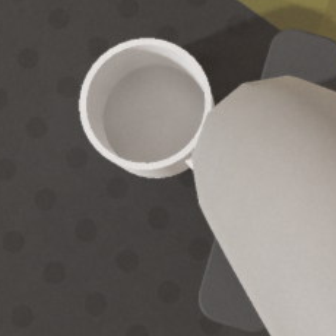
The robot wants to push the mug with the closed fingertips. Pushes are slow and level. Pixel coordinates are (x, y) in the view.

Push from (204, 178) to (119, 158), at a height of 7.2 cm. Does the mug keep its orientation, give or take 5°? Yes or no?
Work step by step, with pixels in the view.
In the view, it goes mostly left.
The center of mass is at (159, 119). Projected to the push's height, it's at (153, 112).
The push's line passes below the center of mass.
Pushing left, below the center of mass, turns it clockwise.
Answer: No
